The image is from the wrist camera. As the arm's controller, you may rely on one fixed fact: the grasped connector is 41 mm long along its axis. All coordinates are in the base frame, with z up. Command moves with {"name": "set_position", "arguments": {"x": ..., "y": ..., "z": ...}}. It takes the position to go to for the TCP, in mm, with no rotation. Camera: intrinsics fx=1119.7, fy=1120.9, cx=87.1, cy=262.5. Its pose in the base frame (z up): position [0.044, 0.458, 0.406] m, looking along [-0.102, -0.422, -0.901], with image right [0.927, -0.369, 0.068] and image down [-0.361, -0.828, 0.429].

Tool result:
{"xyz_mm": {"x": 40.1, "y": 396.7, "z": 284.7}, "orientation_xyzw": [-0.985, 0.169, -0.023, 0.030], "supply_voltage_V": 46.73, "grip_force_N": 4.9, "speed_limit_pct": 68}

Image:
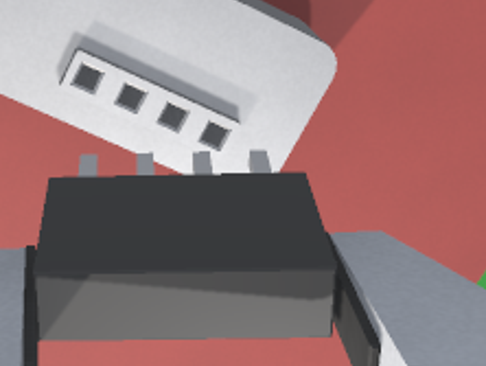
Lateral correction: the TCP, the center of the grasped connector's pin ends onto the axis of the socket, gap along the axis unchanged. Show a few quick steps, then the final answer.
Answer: Now at {"x": 40.1, "y": 396.7, "z": 284.7}
Move by {"x": 0.1, "y": -1.7, "z": 0.0}
x: 40.1 + 0.1 = 40.2
y: 396.7 - 1.7 = 395.0
z: 284.7 + 0.0 = 284.7
=> {"name": "set_position", "arguments": {"x": 40.2, "y": 395.0, "z": 284.7}}
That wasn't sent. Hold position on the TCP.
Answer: {"name": "set_position", "arguments": {"x": 40.1, "y": 396.7, "z": 284.7}}
